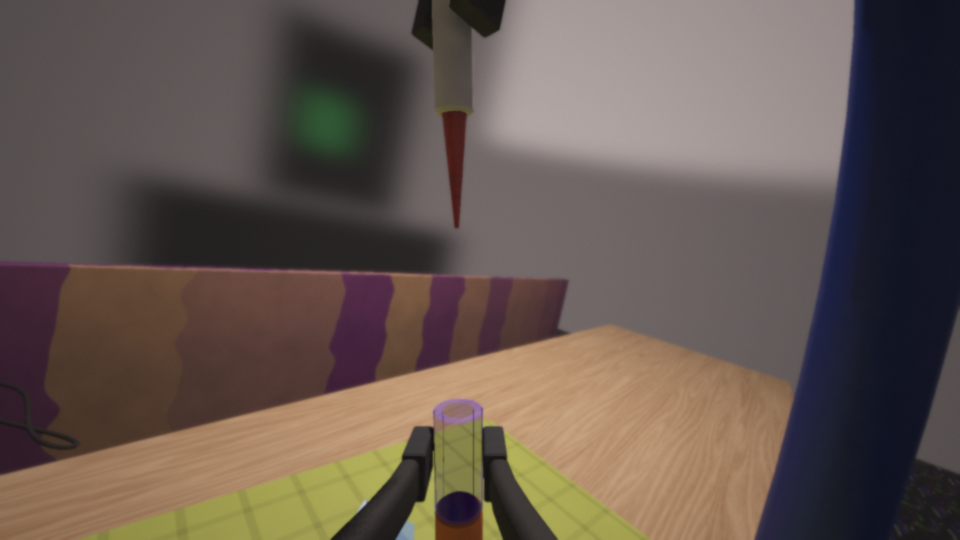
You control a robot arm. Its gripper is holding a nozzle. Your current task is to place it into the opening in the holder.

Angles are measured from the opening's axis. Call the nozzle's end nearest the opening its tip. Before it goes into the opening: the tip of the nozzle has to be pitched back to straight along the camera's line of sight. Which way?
Toward the lens
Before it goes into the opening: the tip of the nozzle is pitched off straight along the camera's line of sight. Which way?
Away from the lens
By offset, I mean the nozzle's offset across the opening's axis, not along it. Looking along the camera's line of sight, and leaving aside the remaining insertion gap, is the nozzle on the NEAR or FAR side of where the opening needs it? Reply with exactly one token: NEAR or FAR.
NEAR
